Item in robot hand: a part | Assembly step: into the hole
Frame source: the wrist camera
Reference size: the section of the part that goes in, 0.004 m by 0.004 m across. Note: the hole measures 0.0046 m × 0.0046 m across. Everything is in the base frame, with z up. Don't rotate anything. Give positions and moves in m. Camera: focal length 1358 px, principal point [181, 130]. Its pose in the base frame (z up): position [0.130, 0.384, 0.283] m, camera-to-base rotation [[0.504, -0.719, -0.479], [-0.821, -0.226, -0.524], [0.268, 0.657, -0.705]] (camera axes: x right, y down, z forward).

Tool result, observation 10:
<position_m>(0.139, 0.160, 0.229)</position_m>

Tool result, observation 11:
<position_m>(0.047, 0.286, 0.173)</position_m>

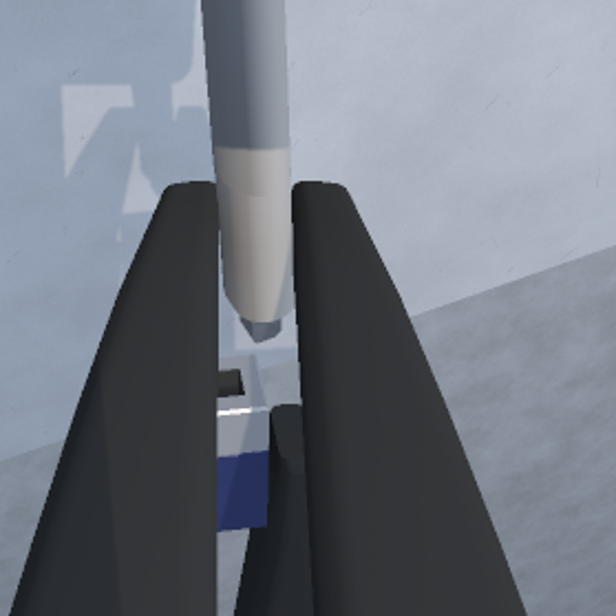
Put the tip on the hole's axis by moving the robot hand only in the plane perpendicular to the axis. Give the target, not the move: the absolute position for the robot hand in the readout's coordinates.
(0.044, 0.290, 0.173)
